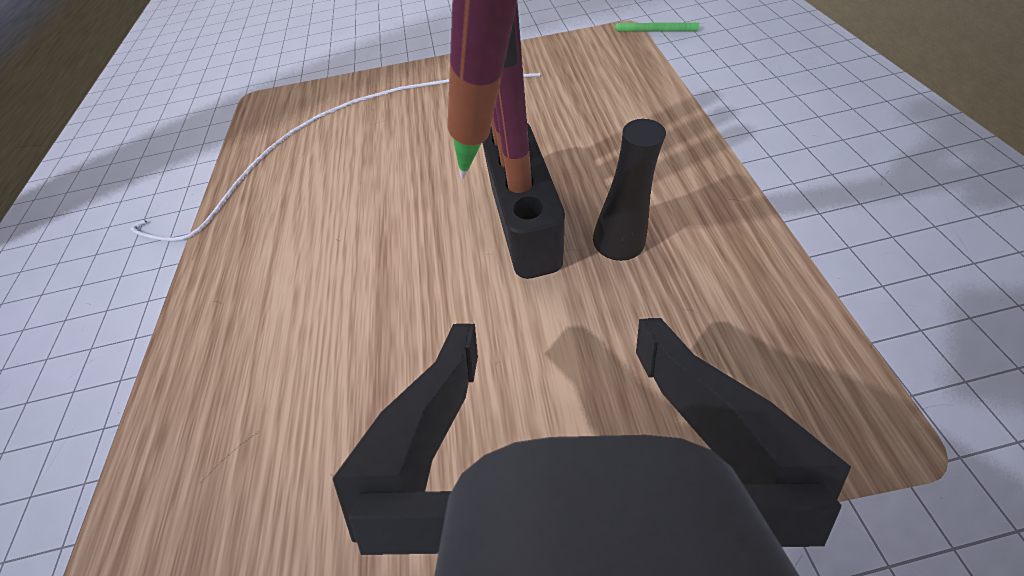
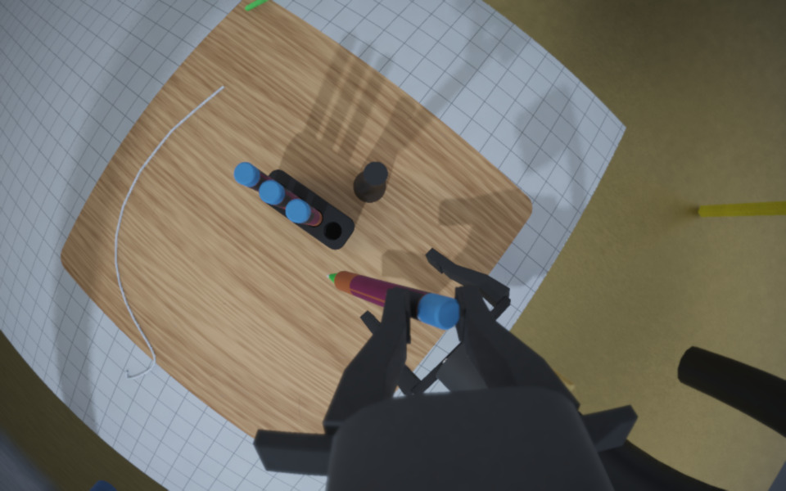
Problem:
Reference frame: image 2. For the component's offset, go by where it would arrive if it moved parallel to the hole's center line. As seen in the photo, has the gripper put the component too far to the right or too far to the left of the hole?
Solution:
It has put it too far to the left.
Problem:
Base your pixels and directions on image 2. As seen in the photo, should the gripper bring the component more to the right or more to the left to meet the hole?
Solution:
It should bring it more to the right.
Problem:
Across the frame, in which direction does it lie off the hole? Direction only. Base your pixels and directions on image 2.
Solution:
left
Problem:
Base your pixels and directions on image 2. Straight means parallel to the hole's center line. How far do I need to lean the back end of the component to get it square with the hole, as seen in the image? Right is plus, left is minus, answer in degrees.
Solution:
-23°
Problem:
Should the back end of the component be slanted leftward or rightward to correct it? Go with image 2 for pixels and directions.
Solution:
It should be slanted leftward.
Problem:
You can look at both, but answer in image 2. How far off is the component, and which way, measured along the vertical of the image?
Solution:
31 mm toward the bottom
